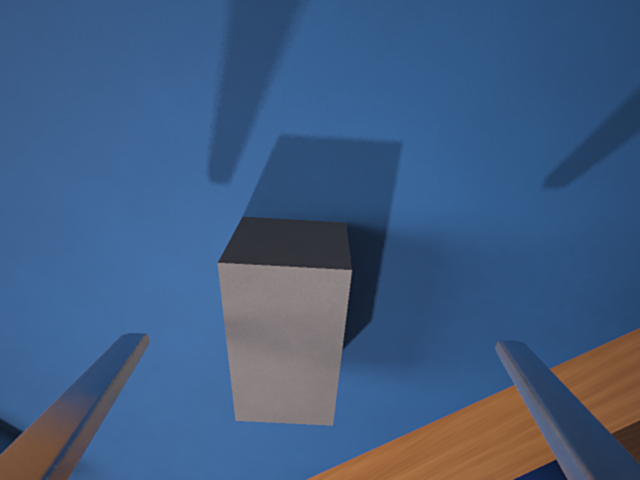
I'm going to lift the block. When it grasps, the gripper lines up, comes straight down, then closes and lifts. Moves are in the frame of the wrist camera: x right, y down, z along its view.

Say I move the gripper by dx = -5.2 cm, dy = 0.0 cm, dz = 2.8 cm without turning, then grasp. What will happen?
A finger hits the block on the way in.
